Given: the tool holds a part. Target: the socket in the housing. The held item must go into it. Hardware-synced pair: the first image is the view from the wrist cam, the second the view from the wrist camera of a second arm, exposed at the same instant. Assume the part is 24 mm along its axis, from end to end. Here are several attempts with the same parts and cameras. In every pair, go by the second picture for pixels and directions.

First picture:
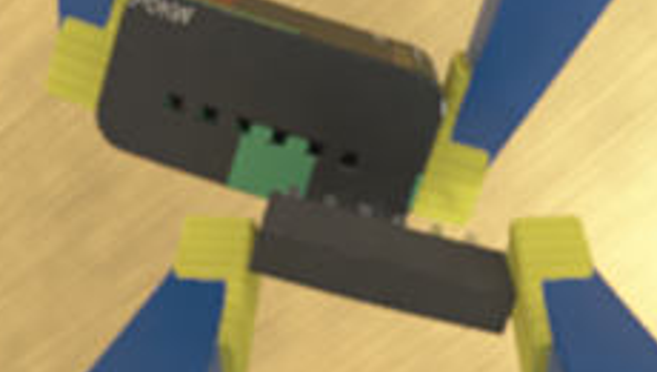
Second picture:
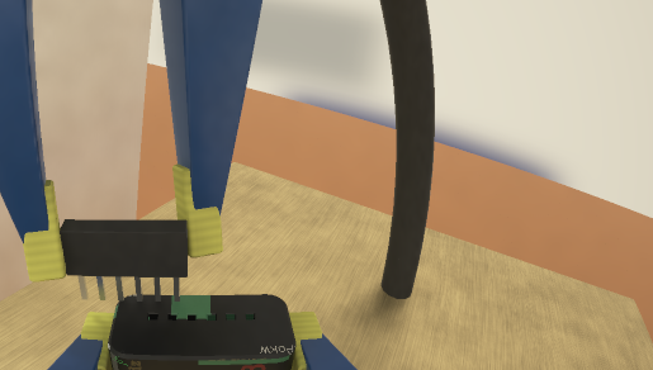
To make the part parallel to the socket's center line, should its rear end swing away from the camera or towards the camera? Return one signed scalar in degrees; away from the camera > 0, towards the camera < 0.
0
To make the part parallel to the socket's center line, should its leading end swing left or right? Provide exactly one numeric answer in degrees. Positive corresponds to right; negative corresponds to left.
0
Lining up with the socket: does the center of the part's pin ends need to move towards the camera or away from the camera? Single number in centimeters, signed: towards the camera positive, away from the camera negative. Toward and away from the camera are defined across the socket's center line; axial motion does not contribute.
0.8
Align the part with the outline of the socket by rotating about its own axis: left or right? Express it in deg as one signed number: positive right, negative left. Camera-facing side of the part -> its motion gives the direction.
-1
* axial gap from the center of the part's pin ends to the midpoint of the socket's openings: 0.0 cm

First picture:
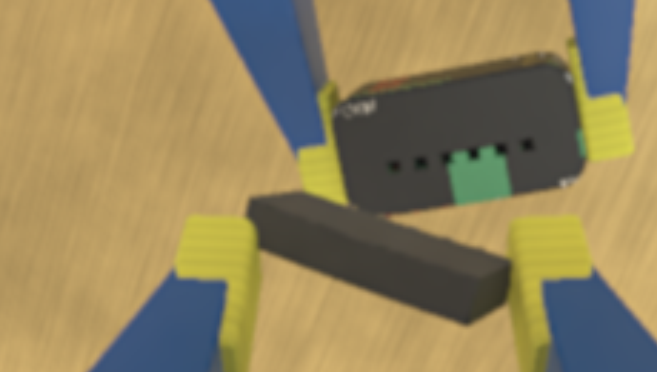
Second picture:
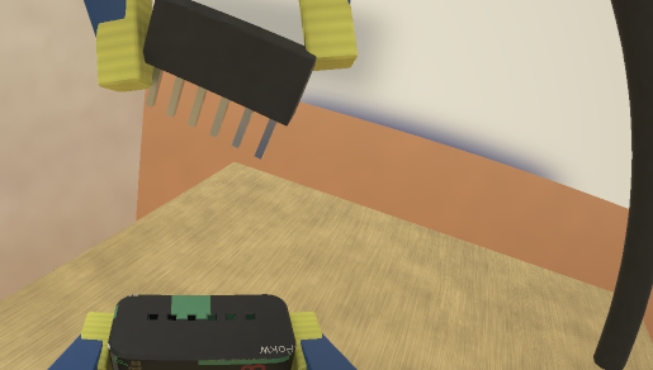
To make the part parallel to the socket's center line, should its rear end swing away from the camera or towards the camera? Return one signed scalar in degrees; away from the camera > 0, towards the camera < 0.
12
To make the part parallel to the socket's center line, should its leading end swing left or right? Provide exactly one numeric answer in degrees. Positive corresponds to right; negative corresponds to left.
15
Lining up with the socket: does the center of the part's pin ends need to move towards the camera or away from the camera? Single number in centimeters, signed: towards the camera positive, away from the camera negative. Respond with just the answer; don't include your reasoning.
0.0
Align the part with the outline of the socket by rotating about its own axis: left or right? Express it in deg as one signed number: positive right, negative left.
23
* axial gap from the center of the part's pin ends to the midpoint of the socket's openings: 5.1 cm

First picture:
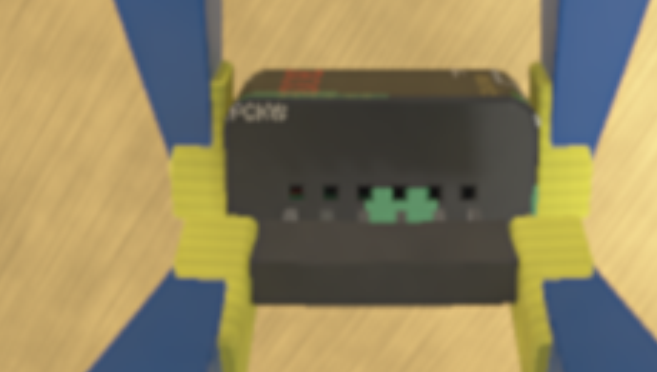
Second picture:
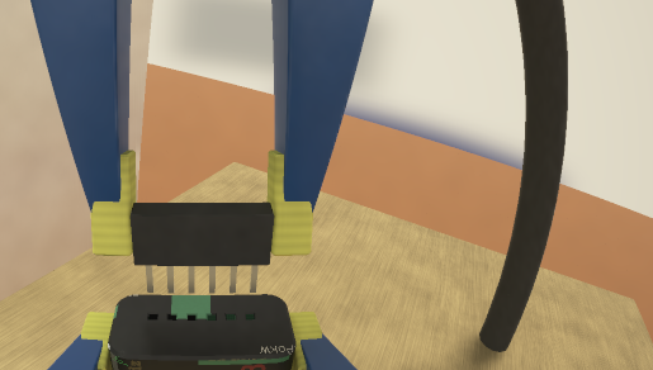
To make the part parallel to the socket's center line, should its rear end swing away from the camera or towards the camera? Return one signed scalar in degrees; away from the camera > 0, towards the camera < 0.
0
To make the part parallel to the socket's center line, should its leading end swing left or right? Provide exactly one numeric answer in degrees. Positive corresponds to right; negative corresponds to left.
0
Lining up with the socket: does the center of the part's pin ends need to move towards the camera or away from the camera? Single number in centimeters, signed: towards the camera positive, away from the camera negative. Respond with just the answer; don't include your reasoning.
0.0
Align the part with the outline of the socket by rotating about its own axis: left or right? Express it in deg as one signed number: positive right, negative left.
0
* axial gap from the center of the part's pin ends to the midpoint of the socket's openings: 0.9 cm

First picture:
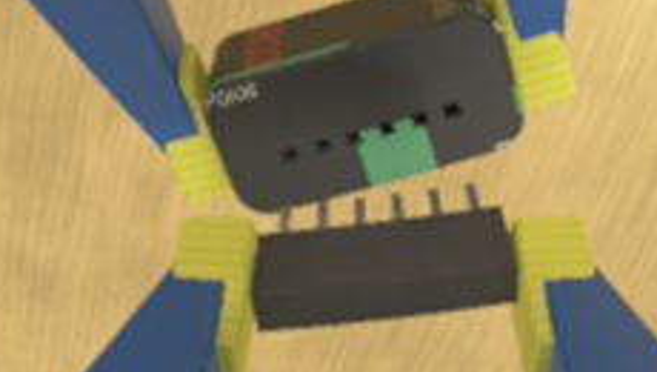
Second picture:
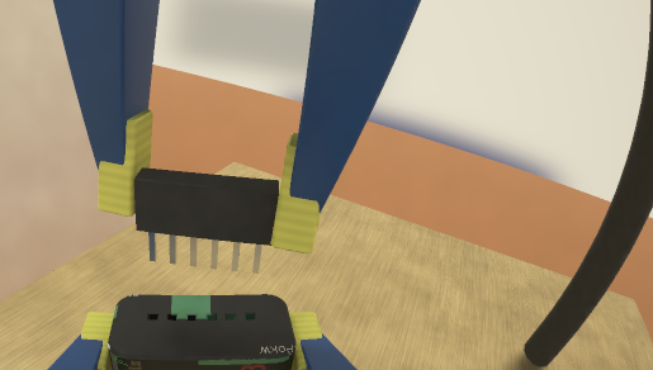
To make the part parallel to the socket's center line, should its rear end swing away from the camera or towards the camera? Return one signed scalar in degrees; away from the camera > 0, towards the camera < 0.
2
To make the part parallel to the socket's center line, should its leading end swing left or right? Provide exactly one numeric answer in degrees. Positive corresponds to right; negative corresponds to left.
1
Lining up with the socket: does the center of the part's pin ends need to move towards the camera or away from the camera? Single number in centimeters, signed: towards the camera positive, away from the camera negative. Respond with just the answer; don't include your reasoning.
0.2
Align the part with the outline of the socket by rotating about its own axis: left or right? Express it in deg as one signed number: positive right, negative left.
10
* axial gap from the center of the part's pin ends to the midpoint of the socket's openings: 1.5 cm

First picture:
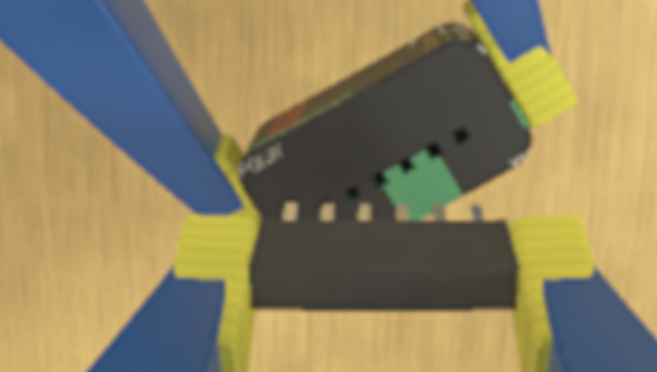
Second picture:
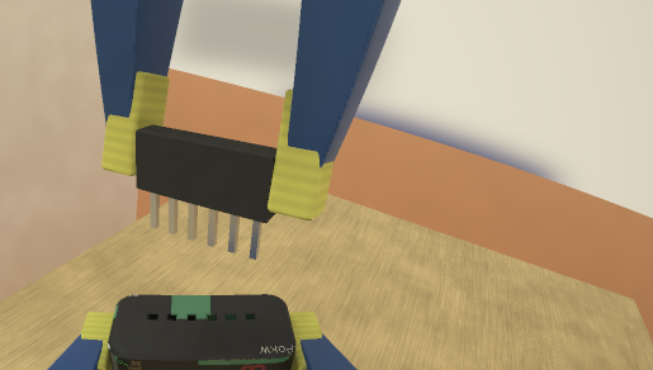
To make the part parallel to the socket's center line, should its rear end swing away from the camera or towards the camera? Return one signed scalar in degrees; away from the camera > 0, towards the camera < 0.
-4
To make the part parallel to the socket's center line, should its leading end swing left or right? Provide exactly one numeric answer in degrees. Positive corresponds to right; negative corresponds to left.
2
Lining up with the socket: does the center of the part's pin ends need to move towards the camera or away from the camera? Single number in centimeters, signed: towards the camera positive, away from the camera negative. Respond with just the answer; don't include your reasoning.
-0.3
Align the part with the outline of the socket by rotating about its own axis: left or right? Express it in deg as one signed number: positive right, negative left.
30
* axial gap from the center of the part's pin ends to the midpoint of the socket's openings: 2.6 cm

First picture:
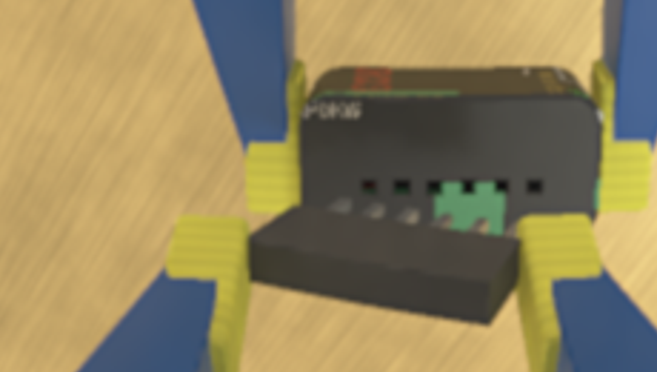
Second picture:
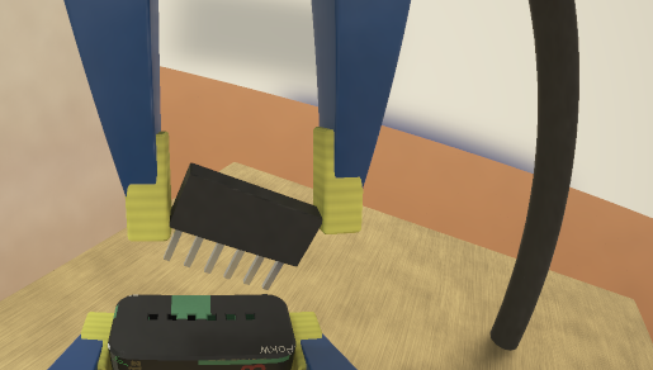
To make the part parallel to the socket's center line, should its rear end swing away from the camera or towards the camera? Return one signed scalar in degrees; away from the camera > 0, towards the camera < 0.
-1
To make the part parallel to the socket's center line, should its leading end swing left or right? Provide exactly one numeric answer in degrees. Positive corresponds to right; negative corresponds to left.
21
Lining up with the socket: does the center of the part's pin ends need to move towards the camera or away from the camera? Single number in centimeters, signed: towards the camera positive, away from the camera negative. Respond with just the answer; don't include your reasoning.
-0.1
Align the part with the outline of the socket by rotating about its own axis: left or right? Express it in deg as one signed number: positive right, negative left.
0
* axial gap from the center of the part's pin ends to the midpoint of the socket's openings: 1.5 cm
